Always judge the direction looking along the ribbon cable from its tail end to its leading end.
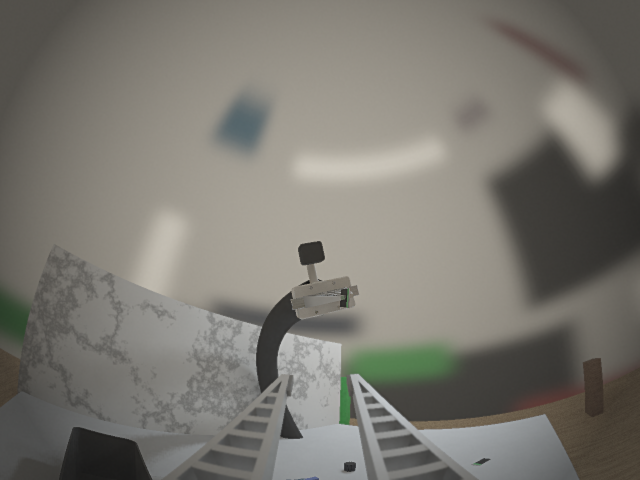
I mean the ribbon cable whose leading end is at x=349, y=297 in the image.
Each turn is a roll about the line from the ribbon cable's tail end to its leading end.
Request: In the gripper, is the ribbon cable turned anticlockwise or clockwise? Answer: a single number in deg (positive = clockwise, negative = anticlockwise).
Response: -17
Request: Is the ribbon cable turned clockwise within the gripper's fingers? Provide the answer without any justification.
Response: no
